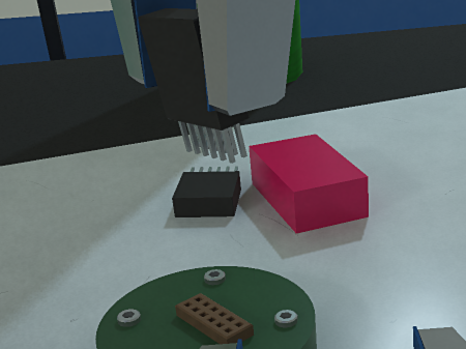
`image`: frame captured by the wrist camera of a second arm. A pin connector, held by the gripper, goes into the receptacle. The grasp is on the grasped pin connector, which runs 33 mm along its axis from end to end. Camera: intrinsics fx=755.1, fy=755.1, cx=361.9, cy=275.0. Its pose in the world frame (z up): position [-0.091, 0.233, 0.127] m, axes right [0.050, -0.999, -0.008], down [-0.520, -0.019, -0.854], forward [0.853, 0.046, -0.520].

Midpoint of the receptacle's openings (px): (213, 314)
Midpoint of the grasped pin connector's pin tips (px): (216, 153)
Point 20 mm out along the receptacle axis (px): (204, 248)
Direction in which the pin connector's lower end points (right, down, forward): [0.15, 0.85, 0.50]
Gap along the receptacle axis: 4.32 cm
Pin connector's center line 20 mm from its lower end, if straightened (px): (206, 71)
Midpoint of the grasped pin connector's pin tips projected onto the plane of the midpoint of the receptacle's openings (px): (233, 303)
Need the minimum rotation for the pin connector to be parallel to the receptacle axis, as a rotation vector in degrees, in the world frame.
[8, -1, 0]
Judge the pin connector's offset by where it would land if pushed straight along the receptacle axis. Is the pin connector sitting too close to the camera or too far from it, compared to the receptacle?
Too far
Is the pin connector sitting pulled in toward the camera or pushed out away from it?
Pushed out away from the camera, 3.6 mm.
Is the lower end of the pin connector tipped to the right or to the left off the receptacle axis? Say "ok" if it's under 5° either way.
Right
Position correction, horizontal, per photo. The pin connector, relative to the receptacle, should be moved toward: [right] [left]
Left
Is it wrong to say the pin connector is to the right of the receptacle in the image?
No
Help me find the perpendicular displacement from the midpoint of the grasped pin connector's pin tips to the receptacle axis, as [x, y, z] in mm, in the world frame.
[-5.0, 4.5, 0.0]
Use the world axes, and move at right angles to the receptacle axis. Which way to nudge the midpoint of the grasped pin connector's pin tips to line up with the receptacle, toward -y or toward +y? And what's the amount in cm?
0.45 cm +y
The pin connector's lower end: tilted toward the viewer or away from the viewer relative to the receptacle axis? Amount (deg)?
2.9° toward
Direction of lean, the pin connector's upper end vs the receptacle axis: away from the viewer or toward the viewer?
Away
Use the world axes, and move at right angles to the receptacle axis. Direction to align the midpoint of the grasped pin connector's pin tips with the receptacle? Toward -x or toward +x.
-x
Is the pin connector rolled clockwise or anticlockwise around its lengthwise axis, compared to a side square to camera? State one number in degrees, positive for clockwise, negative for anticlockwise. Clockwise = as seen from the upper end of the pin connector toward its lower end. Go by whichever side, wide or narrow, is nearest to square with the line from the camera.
-31.8
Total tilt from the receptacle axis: 8.3°
